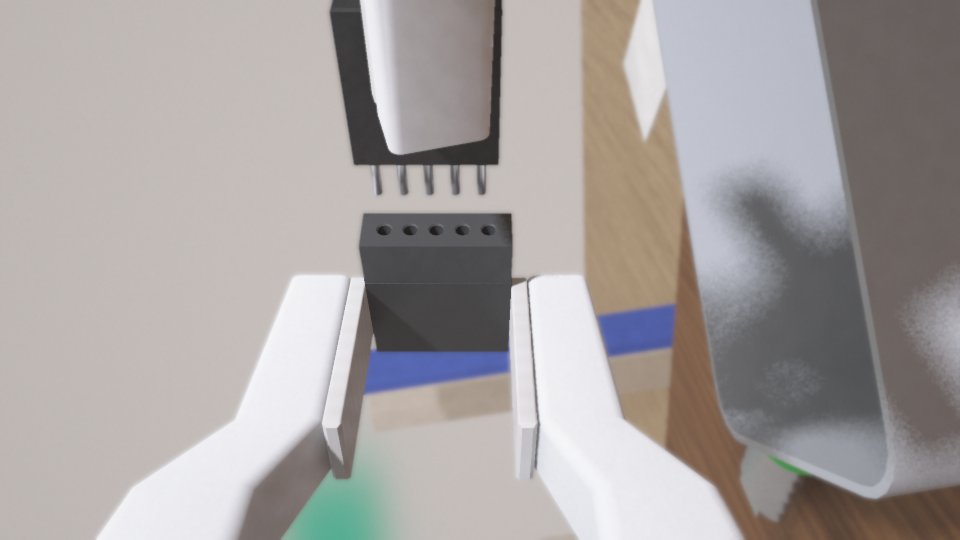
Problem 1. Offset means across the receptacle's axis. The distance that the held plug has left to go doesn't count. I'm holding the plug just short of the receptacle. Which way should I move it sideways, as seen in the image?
Right.
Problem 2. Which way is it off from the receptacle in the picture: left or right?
Left
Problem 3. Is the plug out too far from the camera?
Yes
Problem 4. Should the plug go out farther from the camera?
No
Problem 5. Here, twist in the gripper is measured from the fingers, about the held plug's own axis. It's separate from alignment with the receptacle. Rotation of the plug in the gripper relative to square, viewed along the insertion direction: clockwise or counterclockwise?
Clockwise
